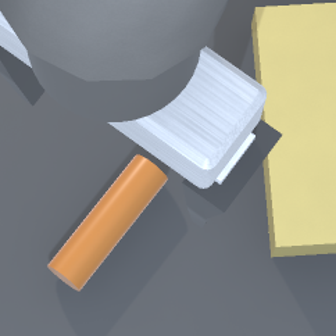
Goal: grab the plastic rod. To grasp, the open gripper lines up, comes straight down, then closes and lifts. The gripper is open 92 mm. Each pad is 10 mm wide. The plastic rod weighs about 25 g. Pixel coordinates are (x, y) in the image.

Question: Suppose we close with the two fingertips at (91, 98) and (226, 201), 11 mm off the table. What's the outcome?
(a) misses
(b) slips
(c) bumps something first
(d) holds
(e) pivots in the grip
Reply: a
